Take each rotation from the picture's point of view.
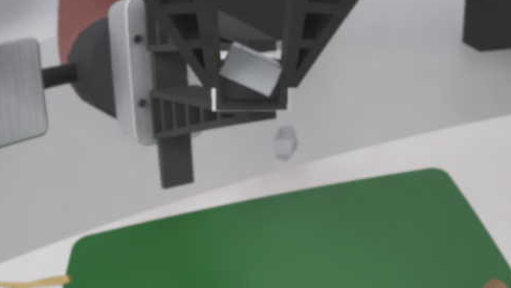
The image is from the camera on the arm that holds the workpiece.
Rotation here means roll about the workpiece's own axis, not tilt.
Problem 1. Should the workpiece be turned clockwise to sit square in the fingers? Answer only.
No
